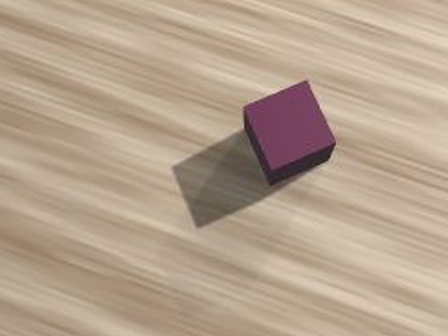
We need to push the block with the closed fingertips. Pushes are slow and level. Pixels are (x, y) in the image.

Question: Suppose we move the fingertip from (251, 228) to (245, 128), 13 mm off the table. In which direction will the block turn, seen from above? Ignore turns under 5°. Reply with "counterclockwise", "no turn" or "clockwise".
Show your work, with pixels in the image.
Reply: In the image, it goes mostly up.
The center of mass is at (287, 134).
The push's line passes left of the center of mass.
Pushing up, left of the center of mass, turns it clockwise.
Answer: clockwise
